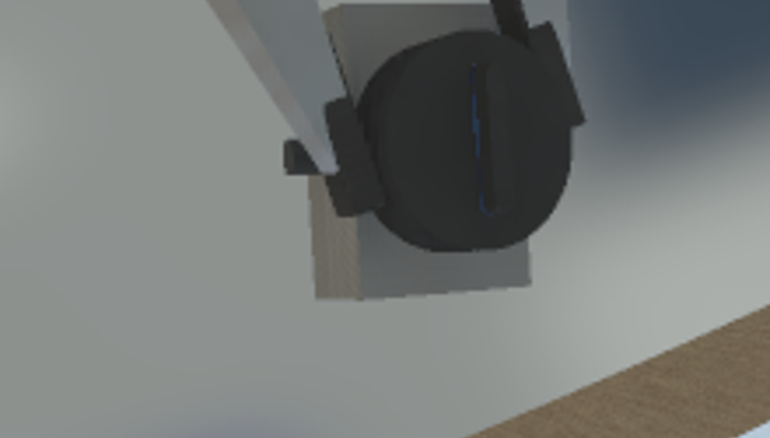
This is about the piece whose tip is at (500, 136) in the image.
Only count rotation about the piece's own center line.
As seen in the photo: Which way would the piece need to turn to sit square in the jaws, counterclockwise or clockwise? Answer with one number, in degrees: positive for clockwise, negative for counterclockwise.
-17.1

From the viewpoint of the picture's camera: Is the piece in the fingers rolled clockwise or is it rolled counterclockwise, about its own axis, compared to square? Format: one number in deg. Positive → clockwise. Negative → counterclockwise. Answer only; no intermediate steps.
17.1

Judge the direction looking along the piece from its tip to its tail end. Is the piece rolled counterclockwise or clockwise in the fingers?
clockwise

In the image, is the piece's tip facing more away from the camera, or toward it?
toward

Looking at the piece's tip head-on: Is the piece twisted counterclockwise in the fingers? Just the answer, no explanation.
no
